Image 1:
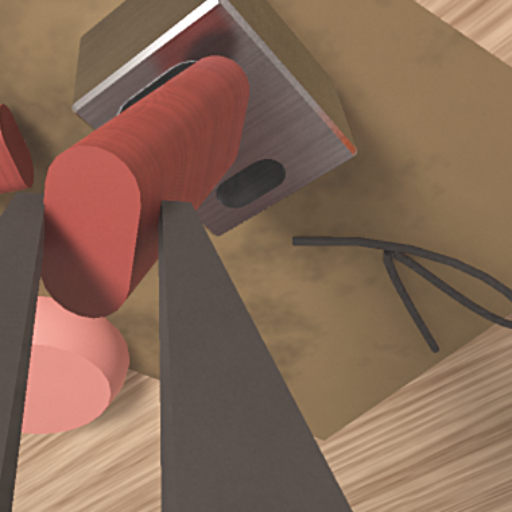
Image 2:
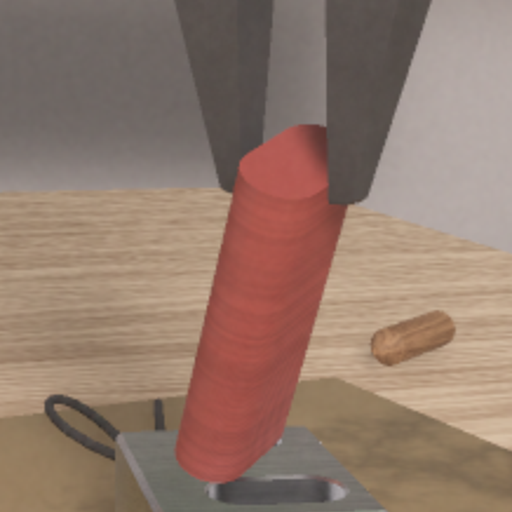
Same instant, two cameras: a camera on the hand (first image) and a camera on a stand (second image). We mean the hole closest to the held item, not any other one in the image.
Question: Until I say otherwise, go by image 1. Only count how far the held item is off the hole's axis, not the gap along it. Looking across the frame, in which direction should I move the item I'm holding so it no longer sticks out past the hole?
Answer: To the left.
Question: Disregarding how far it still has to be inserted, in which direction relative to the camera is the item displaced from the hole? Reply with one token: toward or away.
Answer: toward
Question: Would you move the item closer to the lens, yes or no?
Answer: No
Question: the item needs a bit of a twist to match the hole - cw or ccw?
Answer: cw
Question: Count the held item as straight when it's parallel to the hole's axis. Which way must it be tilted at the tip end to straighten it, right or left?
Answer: left
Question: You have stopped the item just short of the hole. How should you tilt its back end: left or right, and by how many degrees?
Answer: Right, 18°
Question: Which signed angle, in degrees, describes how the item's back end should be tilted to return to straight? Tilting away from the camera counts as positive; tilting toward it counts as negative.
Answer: +22°
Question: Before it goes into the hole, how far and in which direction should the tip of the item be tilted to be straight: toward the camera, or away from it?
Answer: 22° toward the camera
